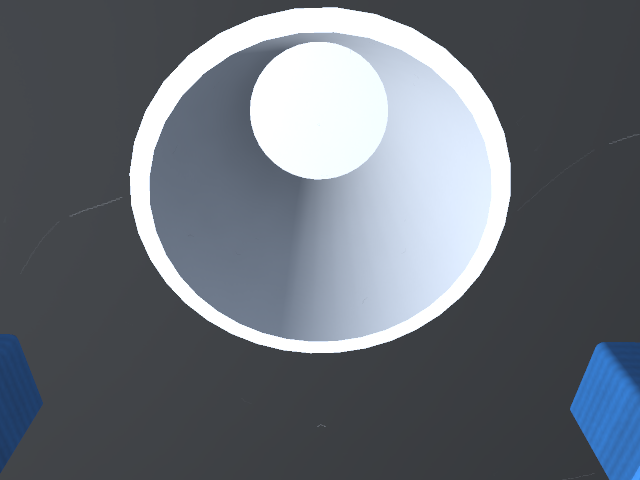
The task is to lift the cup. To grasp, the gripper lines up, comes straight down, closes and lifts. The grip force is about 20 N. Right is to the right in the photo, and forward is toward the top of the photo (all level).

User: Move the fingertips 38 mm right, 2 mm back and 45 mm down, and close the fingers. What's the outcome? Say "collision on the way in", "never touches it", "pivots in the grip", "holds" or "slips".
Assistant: collision on the way in

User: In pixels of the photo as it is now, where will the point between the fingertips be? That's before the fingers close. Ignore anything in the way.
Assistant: [455, 251]

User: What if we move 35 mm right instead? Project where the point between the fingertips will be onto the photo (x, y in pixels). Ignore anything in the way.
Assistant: [497, 372]

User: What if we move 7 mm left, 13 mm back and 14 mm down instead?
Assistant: [277, 369]

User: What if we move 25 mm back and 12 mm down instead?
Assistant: [311, 412]

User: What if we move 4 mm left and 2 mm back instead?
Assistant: [287, 380]

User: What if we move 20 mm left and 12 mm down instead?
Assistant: [215, 331]

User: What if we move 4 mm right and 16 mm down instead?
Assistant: [330, 317]
